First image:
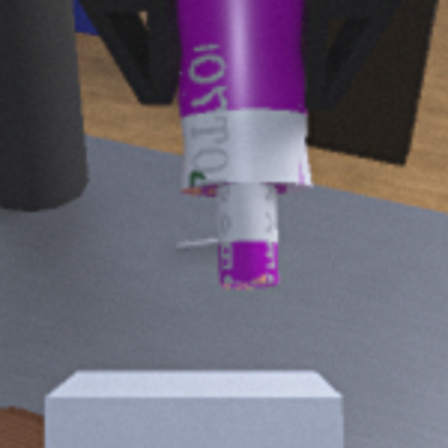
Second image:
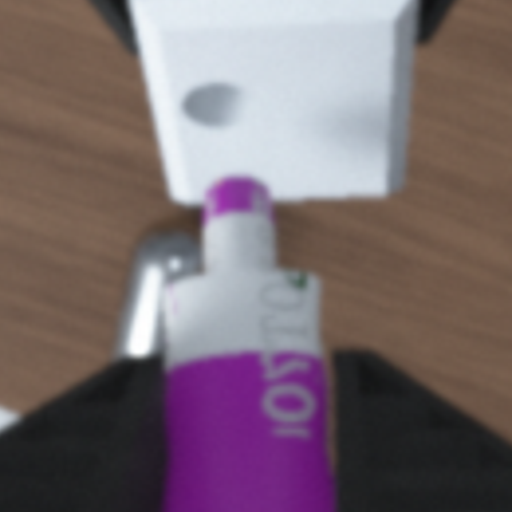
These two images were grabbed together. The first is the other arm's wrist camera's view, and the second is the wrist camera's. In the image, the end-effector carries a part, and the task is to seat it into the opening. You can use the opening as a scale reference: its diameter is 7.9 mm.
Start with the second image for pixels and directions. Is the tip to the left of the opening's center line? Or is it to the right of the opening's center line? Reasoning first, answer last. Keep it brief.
Tip at [237, 192], opening at [218, 106]
Gap along the axis ≈ 10.3 mm
Pushed straight in, it lands at [237, 113]
Its miss has a component of 19.0 px to the right
Scale that way ≈ 9.23 px/mm
Offset = 19.0 / 9.23 = 2.1 mm
Answer: Right
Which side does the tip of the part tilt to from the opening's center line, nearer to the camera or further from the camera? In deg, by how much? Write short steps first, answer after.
If it were straight, the part would be seen about 56° from end-on
It's seen about 56° from end-on
Its rear end leans 56 - 56 = 0°
Answer: 0°
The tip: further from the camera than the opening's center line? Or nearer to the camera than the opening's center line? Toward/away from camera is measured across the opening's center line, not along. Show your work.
The second image: tip at [237, 192], opening at [218, 106]
The first image: tip at [248, 285], opening at [265, 374]
Let g be the gap along the axis, d the offset away from the second image's camera, and s the offset to the right in the second image
s ≈ 2.1 mm
In the second image it looks 9.0 mm out along the axis: 0.79 g + 0.62 d - 0.01 s = 9.0
In the first image it looks 10.3 mm out along the axis: 1.0 g - 0.02 d = 10.3
Solving: g = 10.3 mm, d = 1.4 mm
Answer: Further
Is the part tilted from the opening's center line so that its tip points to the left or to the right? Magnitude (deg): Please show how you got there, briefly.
Tip at [237, 192]
30 mm back along its center line: [249, 476]
If it were straight, that would be at [238, 476]
The difference has a component of 11.3 px to the right
At about 11.39 px/mm, that's 11.3 / 11.39 = 1.0 mm
Its rear end leans asin(1.0 / 30) = 2° that way, so its tip points to the left
Answer: 2° left
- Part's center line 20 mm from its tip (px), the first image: [243, 116]
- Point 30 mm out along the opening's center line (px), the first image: [265, 115]
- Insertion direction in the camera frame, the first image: [0.00, 1.00, -0.07]
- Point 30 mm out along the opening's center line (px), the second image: [215, 361]
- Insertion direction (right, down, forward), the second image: [-0.04, -0.79, 0.61]
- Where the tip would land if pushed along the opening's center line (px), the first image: [248, 374]
